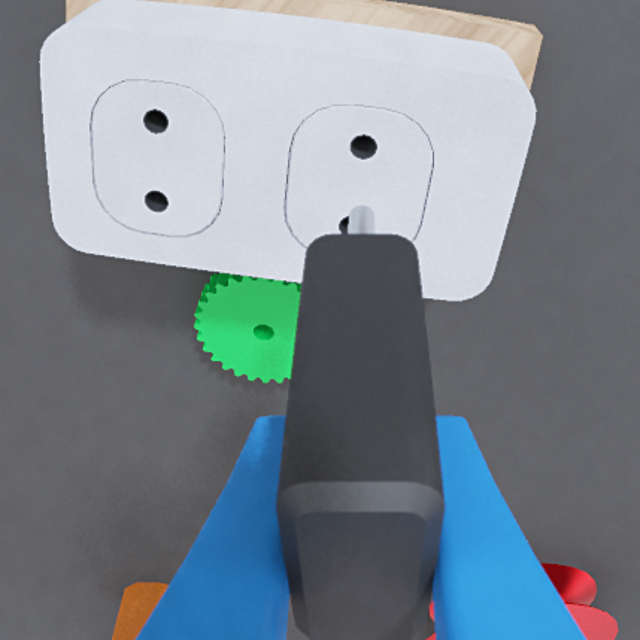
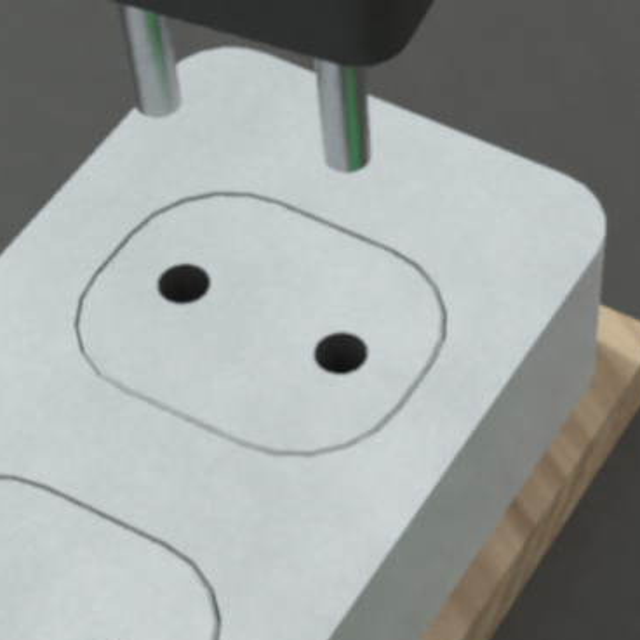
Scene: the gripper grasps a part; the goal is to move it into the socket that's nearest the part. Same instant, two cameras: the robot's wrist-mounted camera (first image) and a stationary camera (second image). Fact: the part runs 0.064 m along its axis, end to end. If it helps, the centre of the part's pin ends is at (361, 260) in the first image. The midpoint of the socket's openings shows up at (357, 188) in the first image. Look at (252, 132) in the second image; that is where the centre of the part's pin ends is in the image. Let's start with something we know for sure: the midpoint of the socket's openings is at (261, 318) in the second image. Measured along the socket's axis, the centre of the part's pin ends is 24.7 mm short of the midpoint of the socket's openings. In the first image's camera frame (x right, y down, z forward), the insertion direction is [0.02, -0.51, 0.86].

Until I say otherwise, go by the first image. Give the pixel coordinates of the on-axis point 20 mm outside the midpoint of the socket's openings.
(354, 240)
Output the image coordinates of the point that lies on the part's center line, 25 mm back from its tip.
(361, 355)
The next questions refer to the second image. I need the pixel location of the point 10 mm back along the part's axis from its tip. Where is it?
(241, 45)
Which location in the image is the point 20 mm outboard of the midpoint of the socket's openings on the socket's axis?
(240, 177)
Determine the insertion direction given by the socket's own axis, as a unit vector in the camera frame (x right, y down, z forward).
[-0.02, 0.50, 0.86]
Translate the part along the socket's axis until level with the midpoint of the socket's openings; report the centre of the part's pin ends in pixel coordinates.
(277, 310)
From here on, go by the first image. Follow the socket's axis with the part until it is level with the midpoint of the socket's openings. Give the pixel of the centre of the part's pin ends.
(364, 192)
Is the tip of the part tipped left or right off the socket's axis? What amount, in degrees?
1.2° left
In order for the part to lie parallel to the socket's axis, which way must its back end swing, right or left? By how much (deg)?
1.2° left
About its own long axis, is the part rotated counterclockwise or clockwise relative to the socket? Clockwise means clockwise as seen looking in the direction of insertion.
Counterclockwise
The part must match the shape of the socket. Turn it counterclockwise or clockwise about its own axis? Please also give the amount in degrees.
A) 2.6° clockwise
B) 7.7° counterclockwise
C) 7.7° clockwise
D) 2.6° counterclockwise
C
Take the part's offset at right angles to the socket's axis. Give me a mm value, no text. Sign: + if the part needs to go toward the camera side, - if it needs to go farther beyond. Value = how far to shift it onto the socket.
1.0
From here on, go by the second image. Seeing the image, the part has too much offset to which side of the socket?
The right
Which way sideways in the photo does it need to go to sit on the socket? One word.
left
